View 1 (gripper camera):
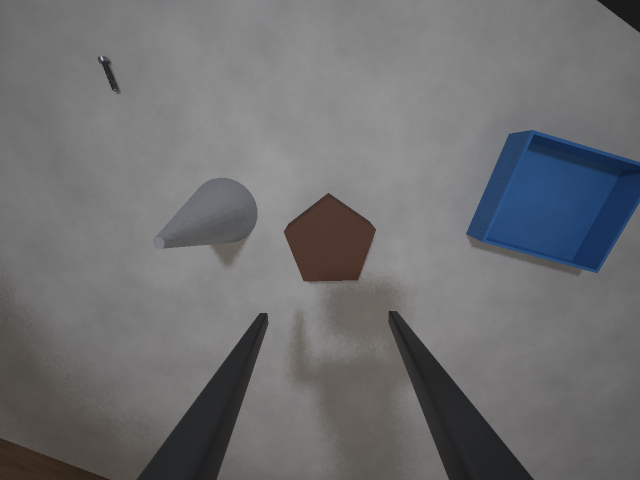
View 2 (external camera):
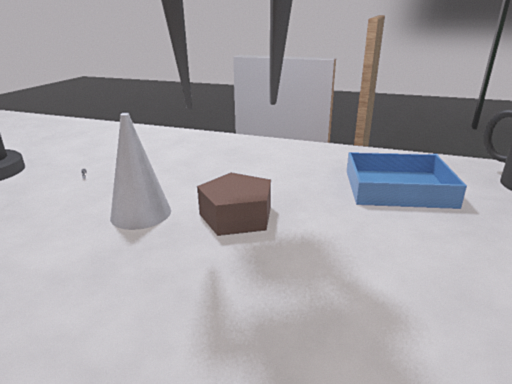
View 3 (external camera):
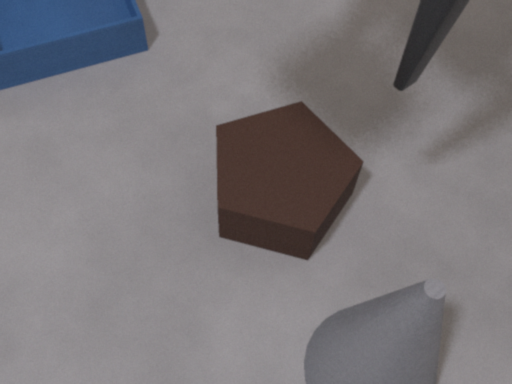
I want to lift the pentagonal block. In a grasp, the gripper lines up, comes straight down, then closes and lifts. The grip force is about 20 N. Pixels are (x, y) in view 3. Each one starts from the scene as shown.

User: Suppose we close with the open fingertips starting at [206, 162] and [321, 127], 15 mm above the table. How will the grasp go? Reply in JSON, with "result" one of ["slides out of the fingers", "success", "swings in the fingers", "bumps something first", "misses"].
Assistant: {"result": "success"}

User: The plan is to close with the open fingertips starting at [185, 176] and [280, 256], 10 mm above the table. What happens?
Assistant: It slips out as the fingers close.

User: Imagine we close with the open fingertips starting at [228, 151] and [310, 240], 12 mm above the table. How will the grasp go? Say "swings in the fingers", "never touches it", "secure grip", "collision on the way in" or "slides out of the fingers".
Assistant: collision on the way in

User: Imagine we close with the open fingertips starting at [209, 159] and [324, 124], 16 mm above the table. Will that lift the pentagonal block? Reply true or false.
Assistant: true

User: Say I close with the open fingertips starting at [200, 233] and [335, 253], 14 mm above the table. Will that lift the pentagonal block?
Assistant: No.

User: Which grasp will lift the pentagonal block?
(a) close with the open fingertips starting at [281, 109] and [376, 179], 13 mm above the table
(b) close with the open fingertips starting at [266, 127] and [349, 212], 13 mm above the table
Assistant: (b)

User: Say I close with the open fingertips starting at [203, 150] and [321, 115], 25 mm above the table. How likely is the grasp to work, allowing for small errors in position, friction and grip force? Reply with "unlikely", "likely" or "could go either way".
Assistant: likely

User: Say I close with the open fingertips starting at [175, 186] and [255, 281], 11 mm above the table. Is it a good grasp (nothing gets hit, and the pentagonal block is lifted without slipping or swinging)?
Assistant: No.

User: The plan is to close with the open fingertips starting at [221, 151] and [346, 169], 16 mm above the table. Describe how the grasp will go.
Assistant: A finger hits the pentagonal block on the way in.

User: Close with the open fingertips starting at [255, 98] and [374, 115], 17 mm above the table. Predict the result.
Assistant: The fingers miss it, and close on air.
